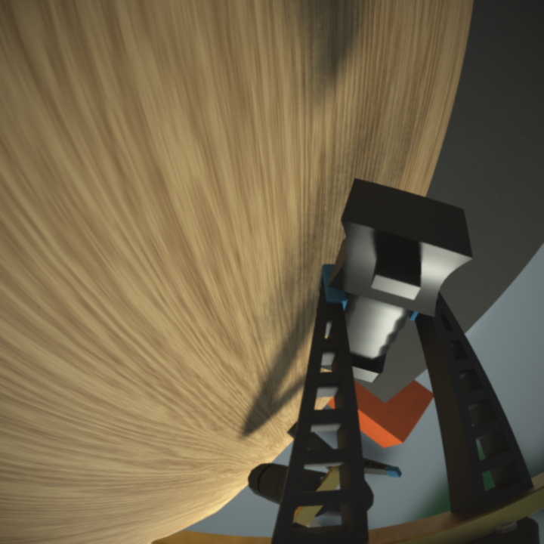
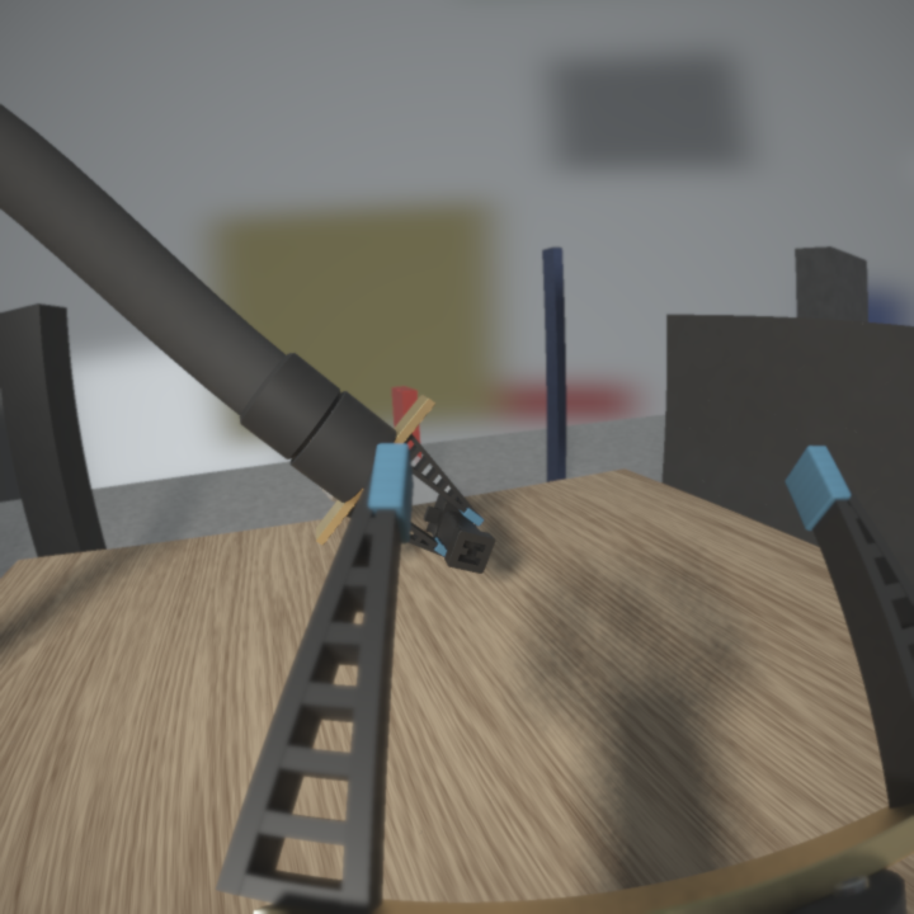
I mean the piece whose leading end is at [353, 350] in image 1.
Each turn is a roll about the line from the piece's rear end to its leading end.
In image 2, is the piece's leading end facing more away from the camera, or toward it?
Toward

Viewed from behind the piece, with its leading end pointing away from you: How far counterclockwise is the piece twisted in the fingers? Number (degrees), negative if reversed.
-21

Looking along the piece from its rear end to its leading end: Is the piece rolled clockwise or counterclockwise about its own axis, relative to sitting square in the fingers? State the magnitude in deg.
21° clockwise
